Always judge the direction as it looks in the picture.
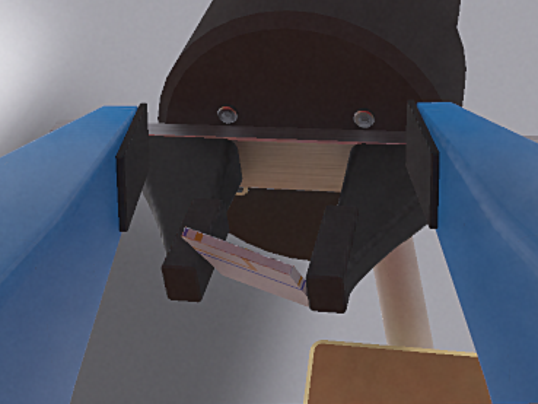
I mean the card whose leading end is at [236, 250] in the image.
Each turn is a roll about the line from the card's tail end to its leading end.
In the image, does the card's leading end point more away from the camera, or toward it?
Toward
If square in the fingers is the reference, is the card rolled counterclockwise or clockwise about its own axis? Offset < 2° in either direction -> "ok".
Clockwise
